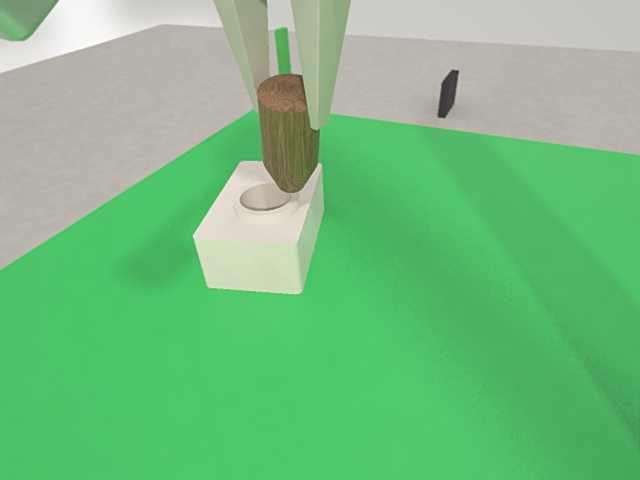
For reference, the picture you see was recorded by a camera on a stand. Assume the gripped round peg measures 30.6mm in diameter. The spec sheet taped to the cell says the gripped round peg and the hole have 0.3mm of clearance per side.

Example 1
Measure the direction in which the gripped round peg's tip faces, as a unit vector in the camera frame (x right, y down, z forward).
[-0.04, 0.59, 0.80]

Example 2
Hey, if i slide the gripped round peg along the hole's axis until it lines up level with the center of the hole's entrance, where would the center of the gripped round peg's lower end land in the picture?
(292,194)

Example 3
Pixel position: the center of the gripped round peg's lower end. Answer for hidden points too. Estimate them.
(291,182)

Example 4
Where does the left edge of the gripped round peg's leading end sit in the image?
(277,183)

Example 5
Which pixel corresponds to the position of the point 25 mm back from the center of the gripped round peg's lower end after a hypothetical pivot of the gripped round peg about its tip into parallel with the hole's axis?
(287,143)

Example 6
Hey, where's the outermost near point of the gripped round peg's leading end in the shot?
(292,193)

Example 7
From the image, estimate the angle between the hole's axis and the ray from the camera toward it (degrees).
59

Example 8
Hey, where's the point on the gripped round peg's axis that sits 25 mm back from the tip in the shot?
(290,150)

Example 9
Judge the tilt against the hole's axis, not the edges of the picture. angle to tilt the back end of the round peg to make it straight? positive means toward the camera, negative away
-17°

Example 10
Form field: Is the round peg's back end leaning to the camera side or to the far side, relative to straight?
The back end leans 17° to the camera side.

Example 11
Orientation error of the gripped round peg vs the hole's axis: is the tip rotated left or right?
Left

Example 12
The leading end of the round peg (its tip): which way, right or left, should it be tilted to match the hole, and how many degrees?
Right, 3°

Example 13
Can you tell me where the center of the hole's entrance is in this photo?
(265,196)

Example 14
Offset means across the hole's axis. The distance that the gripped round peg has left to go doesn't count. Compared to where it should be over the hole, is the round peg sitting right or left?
right

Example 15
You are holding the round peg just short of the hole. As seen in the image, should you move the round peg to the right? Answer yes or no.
No
